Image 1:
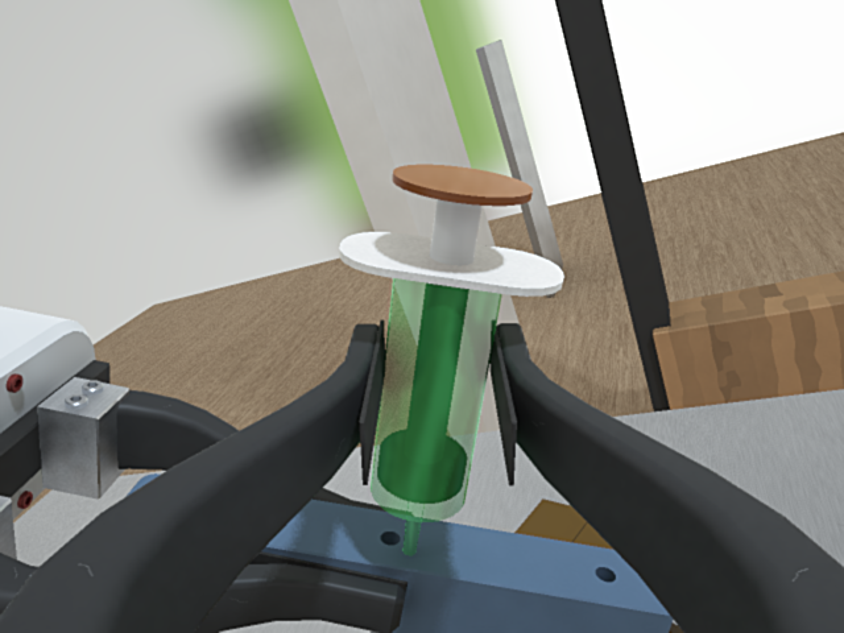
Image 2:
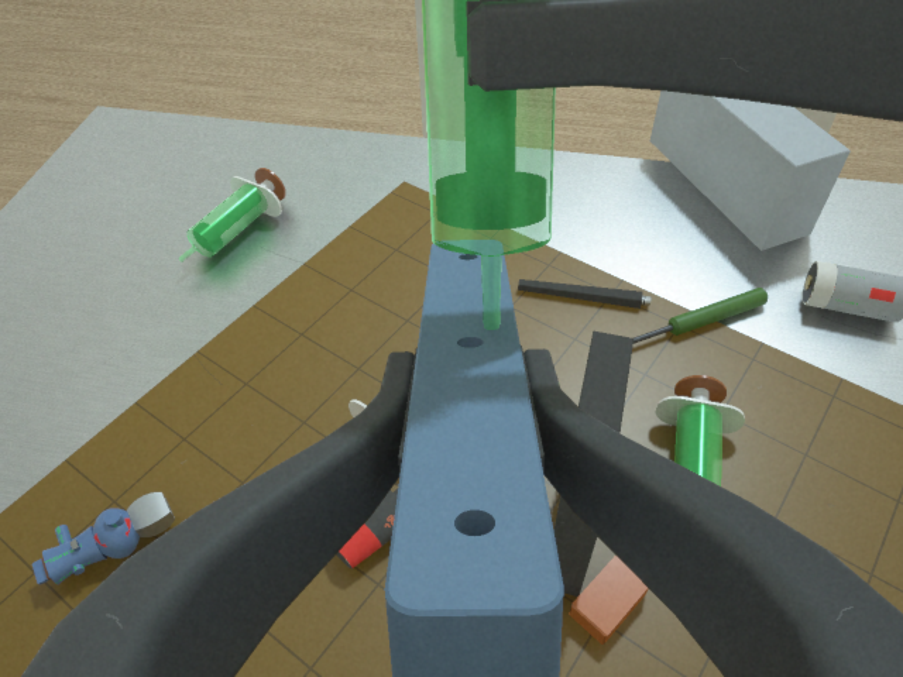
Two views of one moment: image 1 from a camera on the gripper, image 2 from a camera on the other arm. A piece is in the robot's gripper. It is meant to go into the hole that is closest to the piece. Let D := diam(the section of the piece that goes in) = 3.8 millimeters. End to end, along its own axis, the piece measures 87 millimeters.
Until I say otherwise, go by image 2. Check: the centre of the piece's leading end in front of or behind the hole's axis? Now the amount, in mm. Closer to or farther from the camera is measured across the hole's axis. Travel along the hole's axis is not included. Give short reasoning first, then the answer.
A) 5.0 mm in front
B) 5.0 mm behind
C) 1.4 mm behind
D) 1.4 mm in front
Image 2: tip at [491, 326], hole at [470, 342]
Image 1: tip at [409, 551], hole at [390, 538]
Let g be the gap along the axis, d the offset away from image 2's camera, and s the offset to the right in image 2
s ≈ 4.0 mm
In image 2 it looks 2.8 mm out along the axis: 0.91 g + 0.41 d - 0.01 s = 2.8
In image 1 it looks 4.7 mm across the axis (right is positive): 1.0 d - 0.08 s = 4.7
Solving: g = 0.9 mm, d = 5.0 mm
Answer: B
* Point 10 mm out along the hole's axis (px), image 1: [394, 504]
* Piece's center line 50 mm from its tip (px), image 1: [436, 359]
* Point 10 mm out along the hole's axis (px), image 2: [469, 290]
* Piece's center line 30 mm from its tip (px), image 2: [490, 165]
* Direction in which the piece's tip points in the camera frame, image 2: [0.03, 0.91, 0.41]
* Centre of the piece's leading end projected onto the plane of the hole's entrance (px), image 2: [491, 330]
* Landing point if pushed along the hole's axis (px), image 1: [408, 553]
